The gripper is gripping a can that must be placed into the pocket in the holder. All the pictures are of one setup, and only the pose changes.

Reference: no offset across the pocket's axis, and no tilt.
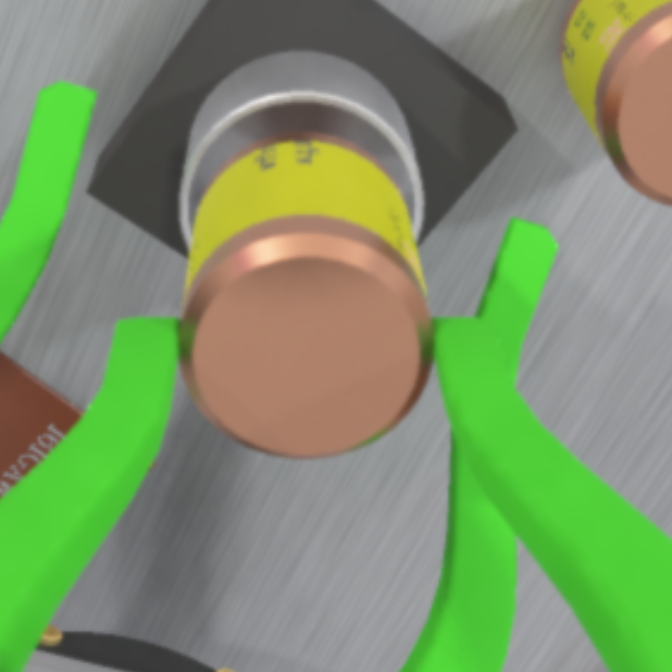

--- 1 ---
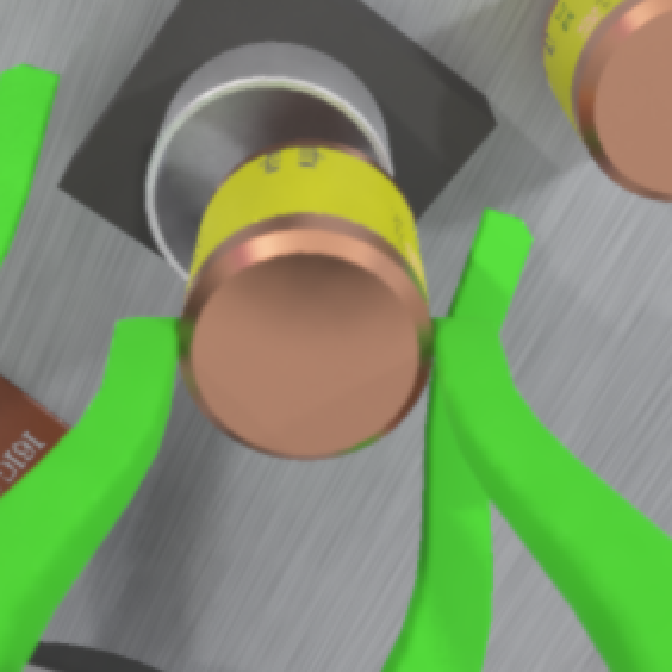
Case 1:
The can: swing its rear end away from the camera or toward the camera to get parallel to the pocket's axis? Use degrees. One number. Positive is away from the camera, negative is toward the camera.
0.0

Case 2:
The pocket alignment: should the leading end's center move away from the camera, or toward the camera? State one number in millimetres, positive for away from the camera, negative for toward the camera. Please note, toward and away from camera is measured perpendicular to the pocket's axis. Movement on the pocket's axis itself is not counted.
-4.4
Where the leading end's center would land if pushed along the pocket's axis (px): (308, 231)
